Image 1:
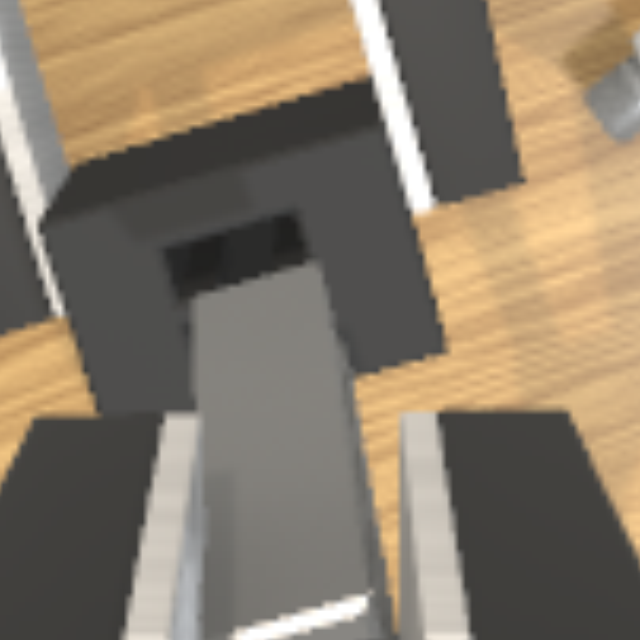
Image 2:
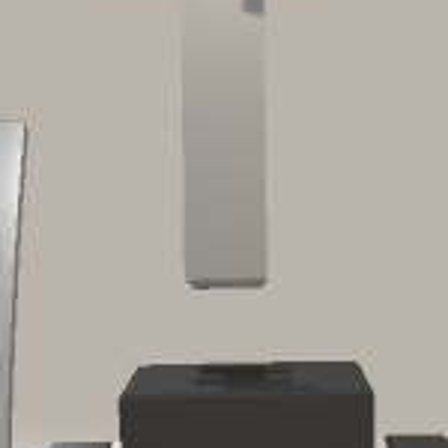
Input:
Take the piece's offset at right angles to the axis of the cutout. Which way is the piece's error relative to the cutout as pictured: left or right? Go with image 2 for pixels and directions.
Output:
Left
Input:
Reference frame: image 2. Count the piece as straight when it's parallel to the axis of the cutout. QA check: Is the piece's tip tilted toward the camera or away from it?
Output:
The tip is tilted 9° toward the camera.
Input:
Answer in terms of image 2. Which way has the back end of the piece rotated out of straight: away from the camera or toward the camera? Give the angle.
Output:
Away from the camera, 9°
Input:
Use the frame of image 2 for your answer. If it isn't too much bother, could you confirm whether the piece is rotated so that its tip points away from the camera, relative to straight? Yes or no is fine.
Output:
No
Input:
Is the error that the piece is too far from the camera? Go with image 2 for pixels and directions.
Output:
Yes
